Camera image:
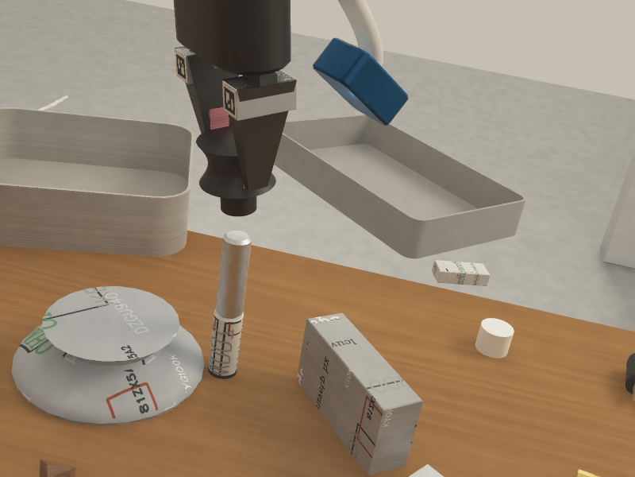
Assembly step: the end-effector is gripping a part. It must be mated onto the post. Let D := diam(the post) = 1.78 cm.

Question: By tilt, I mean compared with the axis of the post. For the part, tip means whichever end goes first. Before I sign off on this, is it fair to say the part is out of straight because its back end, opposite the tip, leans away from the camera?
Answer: No
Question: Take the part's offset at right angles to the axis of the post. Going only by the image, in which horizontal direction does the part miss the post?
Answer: Leftward
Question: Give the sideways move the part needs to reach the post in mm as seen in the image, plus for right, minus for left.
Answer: +1.2 mm
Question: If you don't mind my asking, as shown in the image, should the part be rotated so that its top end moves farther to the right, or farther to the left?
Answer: Its top end should move 7.8° farther to the right.
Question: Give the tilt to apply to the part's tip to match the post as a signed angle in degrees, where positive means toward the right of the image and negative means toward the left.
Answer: -7.8°
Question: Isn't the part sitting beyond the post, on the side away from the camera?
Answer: Yes
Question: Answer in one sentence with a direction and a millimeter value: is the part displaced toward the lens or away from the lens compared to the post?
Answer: It is displaced 6.1 mm away from the lens.
